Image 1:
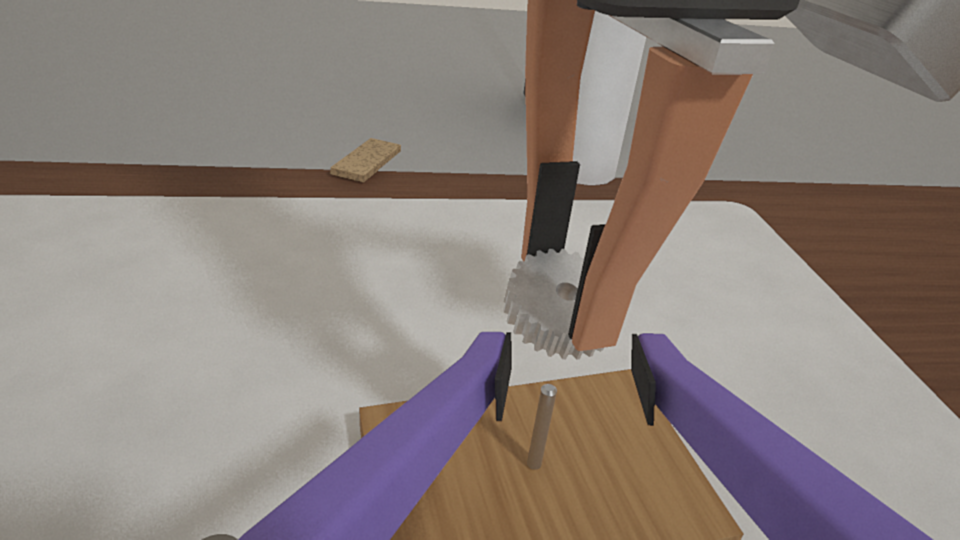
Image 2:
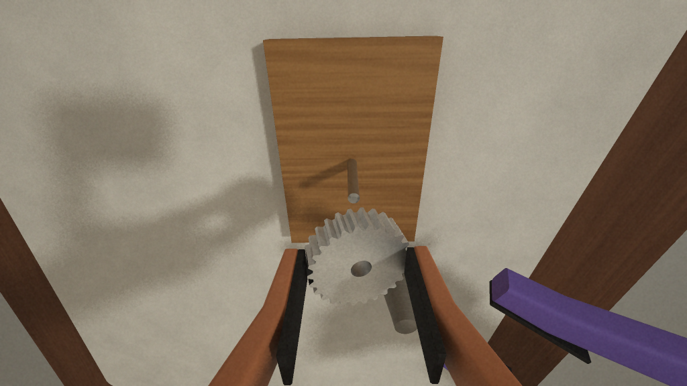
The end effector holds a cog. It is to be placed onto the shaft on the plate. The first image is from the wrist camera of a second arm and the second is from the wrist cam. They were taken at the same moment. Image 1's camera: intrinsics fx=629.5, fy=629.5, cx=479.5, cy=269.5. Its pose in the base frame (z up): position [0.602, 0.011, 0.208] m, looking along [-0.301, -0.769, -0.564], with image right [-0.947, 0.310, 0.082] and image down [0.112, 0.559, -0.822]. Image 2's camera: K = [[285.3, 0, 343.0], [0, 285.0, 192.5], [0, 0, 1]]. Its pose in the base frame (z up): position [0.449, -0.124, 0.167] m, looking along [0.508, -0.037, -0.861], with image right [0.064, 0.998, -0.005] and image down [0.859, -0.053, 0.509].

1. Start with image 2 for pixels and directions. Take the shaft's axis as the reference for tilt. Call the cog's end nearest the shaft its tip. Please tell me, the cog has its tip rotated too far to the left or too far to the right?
Too far to the left.

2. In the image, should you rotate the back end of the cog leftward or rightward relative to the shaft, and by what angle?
Leftward, 13°

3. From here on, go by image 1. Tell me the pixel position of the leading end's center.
[560, 312]

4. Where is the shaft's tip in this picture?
[549, 387]

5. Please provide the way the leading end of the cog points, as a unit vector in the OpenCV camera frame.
[-0.14, 0.68, 0.72]

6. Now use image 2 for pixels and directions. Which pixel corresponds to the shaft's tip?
[353, 199]

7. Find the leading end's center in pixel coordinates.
[353, 249]

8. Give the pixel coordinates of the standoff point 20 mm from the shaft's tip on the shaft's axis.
[355, 225]

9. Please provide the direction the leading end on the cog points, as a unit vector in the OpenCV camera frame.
[-0.22, -0.50, 0.84]

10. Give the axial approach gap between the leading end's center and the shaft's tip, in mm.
32.5

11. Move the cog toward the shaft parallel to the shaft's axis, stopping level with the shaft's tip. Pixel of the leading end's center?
[352, 201]

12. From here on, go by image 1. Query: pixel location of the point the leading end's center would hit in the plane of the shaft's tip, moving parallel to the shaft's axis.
[545, 386]

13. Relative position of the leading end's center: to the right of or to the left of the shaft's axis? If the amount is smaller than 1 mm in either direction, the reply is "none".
Left

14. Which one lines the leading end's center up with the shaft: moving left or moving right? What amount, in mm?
1.4 mm right
